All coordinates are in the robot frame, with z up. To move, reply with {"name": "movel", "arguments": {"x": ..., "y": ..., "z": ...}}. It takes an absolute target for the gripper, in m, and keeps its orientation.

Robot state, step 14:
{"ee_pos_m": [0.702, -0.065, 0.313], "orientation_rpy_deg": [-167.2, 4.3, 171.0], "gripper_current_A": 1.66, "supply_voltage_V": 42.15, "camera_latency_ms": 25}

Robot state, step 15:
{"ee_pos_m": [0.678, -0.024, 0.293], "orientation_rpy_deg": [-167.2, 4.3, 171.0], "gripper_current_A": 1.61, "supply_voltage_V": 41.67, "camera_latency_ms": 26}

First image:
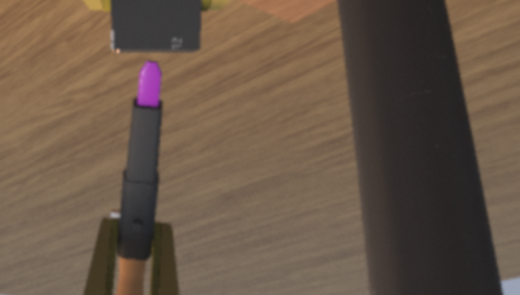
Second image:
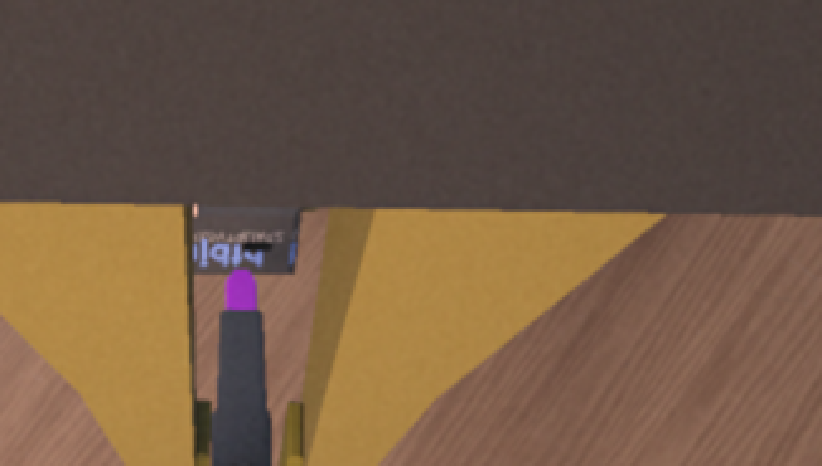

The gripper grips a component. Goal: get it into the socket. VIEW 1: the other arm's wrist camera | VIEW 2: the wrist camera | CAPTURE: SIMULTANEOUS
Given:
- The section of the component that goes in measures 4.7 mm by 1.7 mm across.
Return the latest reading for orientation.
[-167.2, 4.3, 171.0]

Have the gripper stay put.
{"name": "movel", "arguments": {"x": 0.678, "y": -0.024, "z": 0.293}}
